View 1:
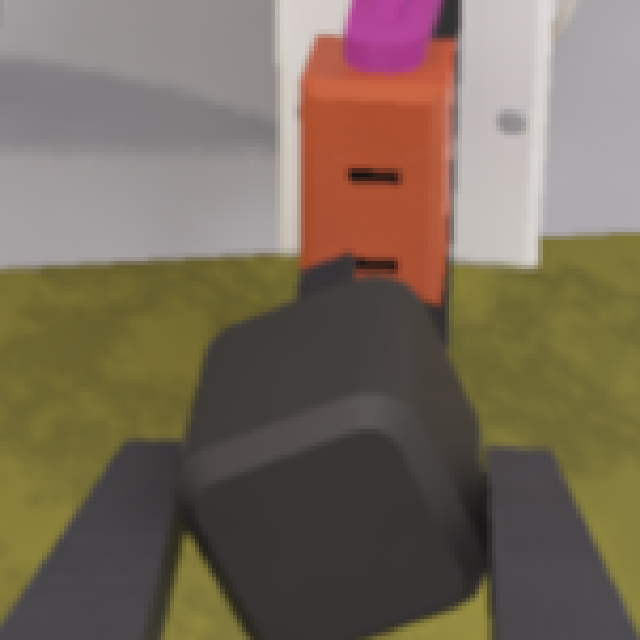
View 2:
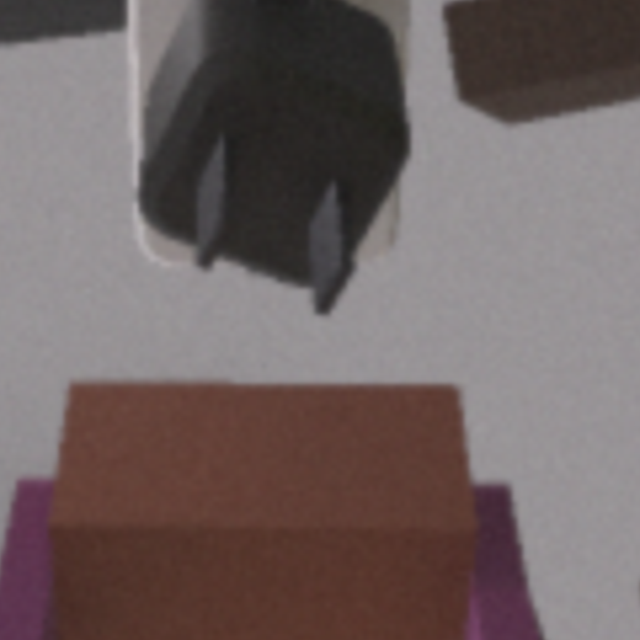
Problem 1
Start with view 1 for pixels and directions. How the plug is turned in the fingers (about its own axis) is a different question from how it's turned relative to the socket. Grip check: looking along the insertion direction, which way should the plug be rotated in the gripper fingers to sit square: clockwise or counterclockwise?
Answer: Clockwise

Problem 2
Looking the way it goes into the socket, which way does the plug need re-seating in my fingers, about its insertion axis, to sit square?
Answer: Clockwise

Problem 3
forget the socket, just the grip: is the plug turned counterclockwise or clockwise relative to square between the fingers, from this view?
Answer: counterclockwise

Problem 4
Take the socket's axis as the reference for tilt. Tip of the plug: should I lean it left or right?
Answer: Right.

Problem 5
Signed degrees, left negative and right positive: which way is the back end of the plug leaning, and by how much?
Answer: +3°

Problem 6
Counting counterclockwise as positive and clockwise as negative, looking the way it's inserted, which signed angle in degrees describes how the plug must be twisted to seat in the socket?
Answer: -24°

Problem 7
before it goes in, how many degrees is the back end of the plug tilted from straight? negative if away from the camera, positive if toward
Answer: +2°

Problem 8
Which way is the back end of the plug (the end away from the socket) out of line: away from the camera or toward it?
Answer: Toward it

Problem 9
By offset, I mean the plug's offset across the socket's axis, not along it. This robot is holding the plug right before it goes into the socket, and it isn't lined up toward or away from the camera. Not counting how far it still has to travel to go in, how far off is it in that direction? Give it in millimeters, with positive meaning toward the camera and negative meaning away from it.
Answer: +2.0 mm

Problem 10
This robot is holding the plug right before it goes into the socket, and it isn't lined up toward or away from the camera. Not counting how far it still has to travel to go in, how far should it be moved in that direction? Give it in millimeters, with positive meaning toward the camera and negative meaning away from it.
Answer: -2.0 mm

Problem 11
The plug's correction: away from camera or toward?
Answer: Away from the camera.
